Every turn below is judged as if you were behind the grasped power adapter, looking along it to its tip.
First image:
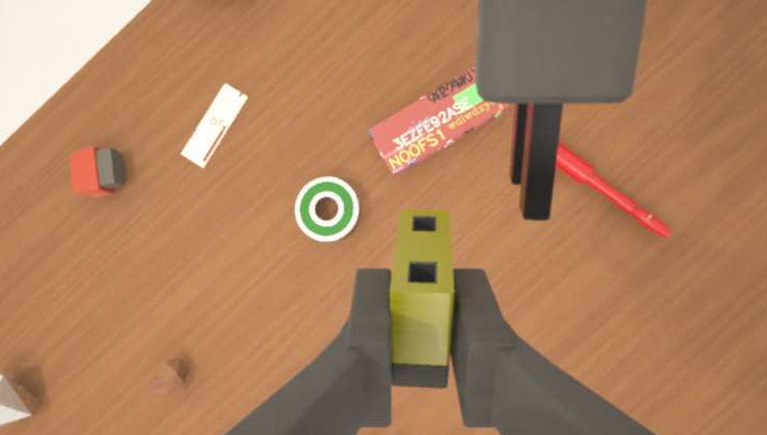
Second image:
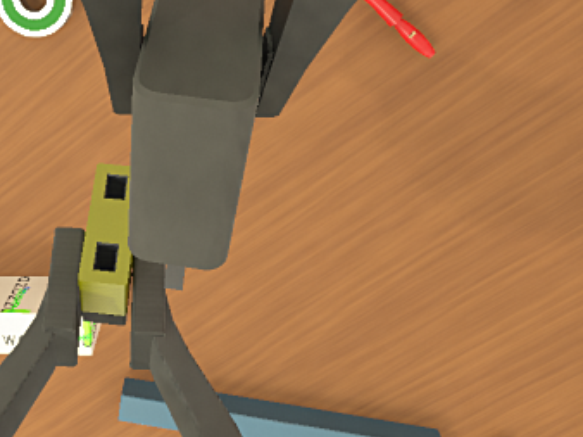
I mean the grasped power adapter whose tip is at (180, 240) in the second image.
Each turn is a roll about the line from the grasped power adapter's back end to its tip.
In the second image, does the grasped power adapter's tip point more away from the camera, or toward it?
Away
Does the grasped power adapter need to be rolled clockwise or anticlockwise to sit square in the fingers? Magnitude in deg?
Anticlockwise, 9°
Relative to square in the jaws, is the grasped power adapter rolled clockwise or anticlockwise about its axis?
Clockwise
